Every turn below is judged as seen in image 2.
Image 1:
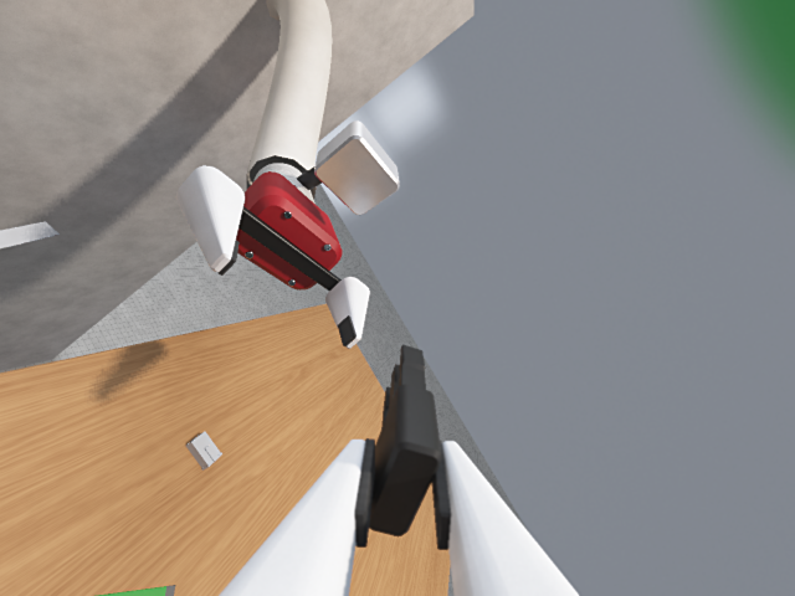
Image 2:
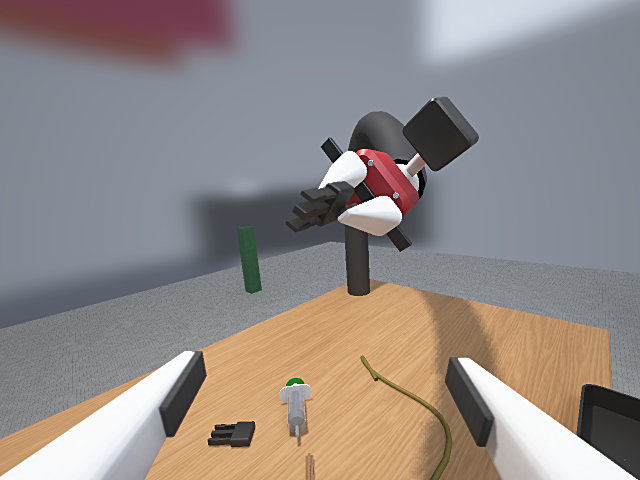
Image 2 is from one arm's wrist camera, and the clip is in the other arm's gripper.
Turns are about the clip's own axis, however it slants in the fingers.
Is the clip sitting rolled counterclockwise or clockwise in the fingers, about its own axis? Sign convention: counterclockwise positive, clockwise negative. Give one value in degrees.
18

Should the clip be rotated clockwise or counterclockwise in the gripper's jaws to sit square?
clockwise
